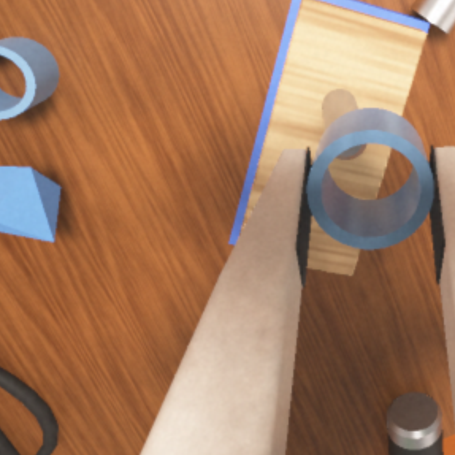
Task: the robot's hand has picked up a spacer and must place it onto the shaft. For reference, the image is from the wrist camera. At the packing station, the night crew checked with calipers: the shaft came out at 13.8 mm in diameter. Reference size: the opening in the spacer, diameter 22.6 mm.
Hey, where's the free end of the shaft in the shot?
[347, 142]
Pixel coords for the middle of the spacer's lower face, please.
[370, 160]
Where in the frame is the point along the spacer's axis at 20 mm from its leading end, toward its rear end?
[370, 190]
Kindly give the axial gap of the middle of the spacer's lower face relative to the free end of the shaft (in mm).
31 mm
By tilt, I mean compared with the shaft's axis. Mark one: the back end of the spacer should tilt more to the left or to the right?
right
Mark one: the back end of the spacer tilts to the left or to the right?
left
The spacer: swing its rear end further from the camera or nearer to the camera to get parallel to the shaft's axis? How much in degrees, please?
further, 3°
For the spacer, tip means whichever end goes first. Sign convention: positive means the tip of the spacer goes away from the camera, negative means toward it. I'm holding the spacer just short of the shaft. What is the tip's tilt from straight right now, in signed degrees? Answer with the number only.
3
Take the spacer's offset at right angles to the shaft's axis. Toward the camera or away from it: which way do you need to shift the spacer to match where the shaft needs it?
Away
